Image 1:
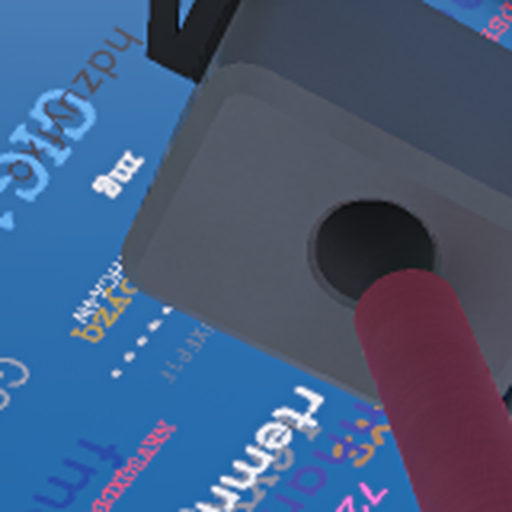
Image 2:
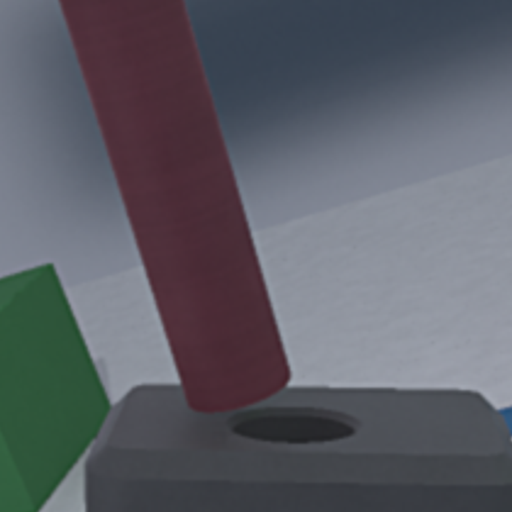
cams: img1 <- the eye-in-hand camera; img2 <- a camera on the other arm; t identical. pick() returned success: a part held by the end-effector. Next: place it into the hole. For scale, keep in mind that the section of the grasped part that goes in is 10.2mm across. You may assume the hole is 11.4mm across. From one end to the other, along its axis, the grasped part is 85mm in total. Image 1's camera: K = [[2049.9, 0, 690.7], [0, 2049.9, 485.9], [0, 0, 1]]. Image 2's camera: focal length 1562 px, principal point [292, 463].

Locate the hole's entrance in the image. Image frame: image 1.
[374, 256]
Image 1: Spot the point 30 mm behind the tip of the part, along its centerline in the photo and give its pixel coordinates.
[480, 498]
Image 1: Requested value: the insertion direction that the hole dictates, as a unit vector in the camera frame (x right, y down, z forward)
[-0.01, -0.57, 0.82]
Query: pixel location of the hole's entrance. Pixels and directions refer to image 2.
[294, 424]
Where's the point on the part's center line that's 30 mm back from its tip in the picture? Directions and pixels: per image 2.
[144, 75]
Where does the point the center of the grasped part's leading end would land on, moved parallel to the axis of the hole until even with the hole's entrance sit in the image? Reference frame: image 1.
[409, 302]
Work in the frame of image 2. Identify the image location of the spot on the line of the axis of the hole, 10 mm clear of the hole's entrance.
[295, 317]
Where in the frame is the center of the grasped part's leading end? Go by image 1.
[407, 315]
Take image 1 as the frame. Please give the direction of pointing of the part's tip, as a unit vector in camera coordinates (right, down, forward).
[-0.31, -0.58, 0.76]
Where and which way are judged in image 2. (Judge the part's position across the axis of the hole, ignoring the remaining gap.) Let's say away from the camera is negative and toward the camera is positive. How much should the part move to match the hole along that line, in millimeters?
+2.8 mm
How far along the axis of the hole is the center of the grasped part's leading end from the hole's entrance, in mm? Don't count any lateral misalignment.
2.6 mm
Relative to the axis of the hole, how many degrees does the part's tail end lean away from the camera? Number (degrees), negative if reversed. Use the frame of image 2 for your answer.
-7
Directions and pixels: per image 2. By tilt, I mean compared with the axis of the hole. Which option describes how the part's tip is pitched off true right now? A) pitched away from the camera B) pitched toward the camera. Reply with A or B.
A
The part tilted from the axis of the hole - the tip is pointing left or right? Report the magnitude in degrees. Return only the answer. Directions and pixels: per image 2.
Right, 16°
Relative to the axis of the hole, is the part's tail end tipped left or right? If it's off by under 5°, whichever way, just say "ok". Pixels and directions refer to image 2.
Left
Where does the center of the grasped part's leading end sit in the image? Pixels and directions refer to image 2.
[239, 388]
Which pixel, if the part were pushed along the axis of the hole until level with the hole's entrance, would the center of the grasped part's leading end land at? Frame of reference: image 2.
[239, 415]
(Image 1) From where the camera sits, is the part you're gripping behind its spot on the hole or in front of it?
Behind
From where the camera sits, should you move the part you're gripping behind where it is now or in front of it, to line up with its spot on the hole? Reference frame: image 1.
In front
